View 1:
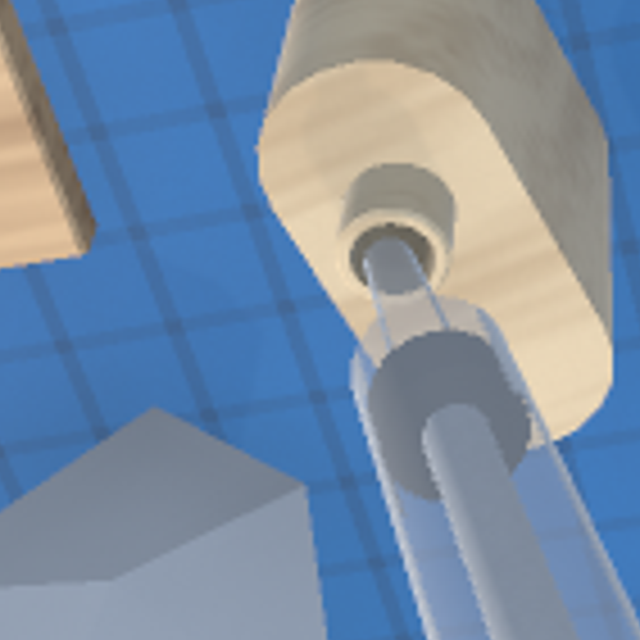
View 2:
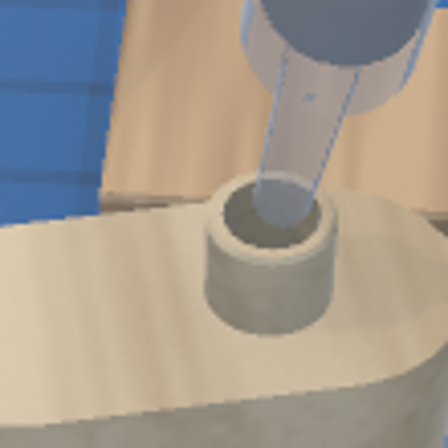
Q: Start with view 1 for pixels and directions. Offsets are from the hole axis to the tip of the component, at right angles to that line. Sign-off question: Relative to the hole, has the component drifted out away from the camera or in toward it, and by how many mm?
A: In toward the camera, 0.6 mm

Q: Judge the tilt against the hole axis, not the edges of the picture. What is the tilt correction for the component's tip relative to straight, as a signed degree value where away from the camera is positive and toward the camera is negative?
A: -13°

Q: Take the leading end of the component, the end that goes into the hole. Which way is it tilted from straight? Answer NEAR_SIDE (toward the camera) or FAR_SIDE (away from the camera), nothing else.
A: FAR_SIDE

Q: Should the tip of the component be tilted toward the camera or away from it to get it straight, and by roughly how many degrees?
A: Toward the camera, 13°

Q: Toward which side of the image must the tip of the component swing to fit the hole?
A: Right

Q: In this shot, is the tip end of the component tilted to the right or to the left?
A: It's tilted to the left.

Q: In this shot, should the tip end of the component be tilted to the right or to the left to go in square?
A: It should be tilted to the right.
